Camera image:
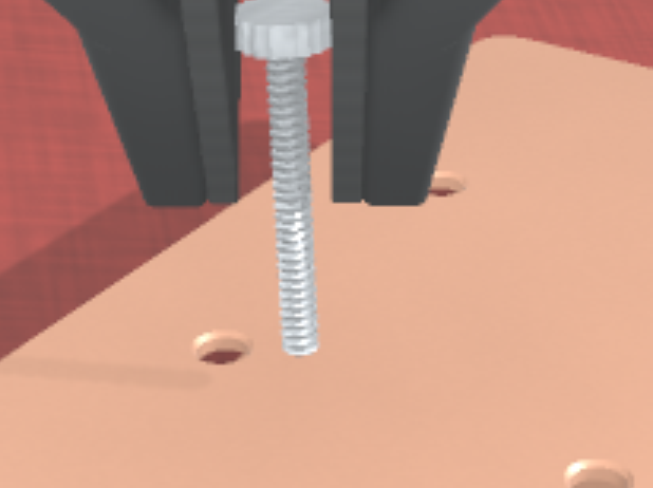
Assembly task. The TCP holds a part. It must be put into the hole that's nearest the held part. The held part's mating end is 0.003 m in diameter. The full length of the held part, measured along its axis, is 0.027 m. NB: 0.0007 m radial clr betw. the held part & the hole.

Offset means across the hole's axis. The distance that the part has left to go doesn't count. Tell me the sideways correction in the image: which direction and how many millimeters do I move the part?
Left, 6.3 mm

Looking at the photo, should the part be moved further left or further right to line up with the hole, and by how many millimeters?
Further left, 6.3 mm

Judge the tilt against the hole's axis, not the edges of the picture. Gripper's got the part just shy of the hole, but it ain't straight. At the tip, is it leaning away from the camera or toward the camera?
Toward

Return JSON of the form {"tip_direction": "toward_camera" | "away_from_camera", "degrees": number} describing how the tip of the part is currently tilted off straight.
{"tip_direction": "toward_camera", "degrees": 4}

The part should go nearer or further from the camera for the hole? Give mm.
Further, 6.8 mm.
